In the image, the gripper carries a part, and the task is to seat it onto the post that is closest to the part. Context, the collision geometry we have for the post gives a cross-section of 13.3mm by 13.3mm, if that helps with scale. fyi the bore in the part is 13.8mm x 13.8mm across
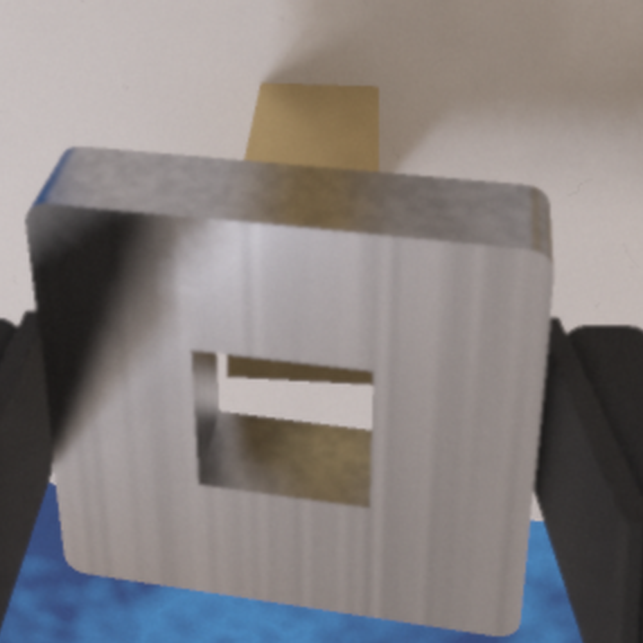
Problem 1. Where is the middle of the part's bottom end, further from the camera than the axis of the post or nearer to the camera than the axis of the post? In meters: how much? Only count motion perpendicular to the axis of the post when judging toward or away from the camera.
0.000 m
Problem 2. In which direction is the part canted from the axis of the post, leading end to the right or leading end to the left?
right
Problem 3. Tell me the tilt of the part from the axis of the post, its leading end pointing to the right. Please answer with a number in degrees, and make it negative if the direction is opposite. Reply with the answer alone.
5
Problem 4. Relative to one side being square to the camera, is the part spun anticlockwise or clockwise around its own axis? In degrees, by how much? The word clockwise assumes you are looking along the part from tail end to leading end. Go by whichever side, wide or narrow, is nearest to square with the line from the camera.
anticlockwise, 10°
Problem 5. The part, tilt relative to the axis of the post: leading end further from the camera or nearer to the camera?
nearer
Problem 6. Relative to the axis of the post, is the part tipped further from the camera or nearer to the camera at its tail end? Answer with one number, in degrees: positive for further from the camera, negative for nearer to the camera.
6
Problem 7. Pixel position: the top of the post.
(301, 317)
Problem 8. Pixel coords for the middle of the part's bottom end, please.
(298, 357)
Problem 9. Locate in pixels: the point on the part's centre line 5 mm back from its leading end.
(288, 401)
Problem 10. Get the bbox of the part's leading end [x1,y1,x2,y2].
[58, 142, 552, 555]
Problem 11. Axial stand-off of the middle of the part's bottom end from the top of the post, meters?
0.005 m
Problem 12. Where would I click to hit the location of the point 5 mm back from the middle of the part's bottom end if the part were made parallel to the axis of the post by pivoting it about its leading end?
(294, 396)
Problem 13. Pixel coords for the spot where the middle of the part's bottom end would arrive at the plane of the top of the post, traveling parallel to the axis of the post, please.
(301, 320)
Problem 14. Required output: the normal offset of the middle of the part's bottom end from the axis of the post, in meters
0.000 m
